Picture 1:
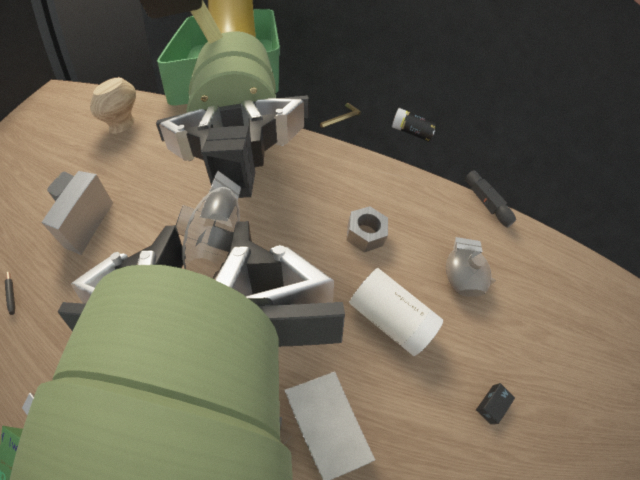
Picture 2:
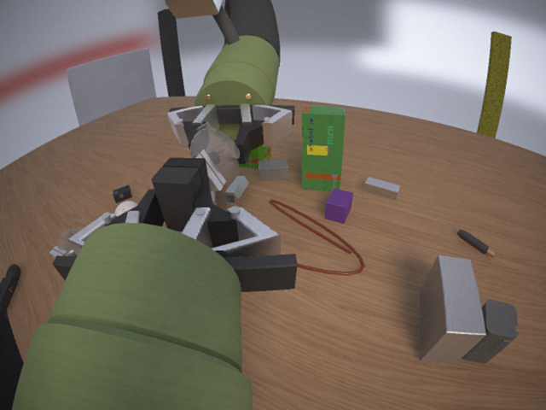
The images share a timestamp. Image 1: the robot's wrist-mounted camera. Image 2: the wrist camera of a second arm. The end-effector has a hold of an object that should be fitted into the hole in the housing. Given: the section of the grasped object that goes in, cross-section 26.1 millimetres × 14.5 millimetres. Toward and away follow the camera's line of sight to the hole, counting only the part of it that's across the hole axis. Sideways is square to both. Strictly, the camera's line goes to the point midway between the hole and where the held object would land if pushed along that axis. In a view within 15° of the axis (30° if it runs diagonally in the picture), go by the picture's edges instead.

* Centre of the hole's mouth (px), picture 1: [227, 176]
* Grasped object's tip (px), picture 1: [223, 191]
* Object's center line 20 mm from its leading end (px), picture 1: [214, 220]
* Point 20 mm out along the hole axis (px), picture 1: [220, 203]
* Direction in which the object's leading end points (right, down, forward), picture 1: [0.01, -0.80, 0.60]
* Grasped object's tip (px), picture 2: [199, 179]
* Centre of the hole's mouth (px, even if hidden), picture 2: [192, 183]
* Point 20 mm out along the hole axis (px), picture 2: [203, 166]
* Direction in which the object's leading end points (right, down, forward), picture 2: [-0.16, 0.60, -0.78]
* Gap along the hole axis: 9 mm
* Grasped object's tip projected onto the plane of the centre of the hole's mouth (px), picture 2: [194, 187]
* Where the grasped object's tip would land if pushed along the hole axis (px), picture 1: [226, 179]
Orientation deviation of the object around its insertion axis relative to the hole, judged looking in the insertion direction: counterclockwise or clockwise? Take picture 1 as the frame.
clockwise
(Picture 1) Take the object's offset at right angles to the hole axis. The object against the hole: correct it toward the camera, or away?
toward the camera
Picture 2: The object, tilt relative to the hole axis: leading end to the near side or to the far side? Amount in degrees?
Far side, 2°
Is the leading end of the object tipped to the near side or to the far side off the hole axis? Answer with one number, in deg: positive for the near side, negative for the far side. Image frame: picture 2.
-2
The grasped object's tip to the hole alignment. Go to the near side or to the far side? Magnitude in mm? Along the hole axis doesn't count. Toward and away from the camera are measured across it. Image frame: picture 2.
Near side, 1 mm
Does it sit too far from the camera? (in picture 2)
Yes.
